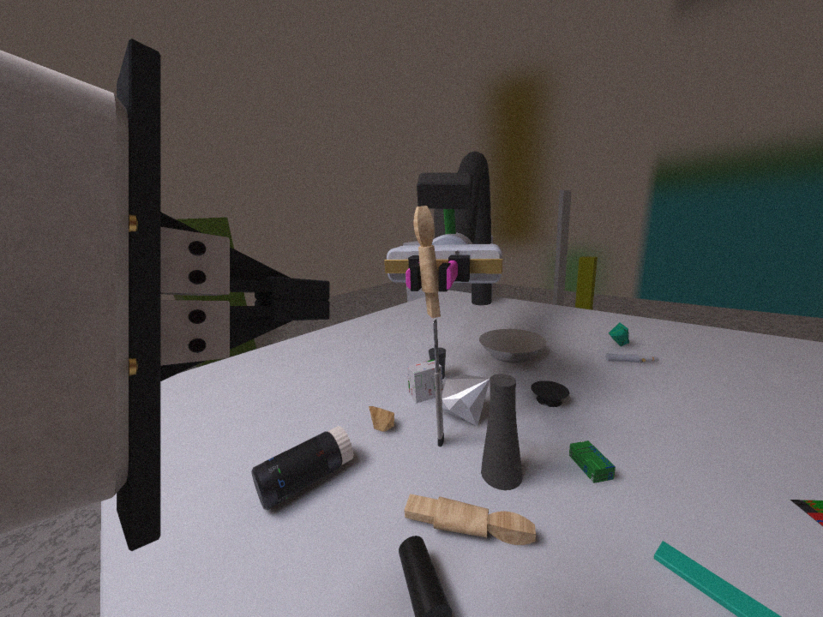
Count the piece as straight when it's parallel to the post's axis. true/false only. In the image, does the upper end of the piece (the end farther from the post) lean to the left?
true
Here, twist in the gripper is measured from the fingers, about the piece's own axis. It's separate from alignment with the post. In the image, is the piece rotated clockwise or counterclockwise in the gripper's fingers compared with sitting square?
counterclockwise
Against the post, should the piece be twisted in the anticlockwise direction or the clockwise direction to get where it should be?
clockwise
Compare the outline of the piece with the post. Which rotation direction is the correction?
Clockwise
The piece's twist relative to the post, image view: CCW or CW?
CCW
